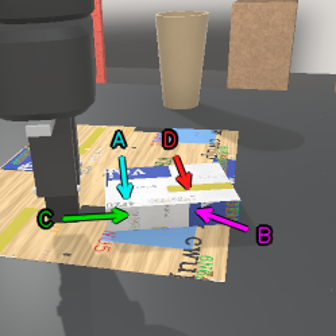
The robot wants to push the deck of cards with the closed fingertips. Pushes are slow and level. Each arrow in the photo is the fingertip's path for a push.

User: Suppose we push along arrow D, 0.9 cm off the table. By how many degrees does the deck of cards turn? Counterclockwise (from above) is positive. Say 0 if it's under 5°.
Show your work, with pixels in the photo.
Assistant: The push goes from [176, 157] to [187, 186].
In the photo, it goes mostly down.
The center of mass is at [167, 194].
The push's line passes right of the center of mass.
Pushing down, right of the center of mass, turns it clockwise.
Answer: -13
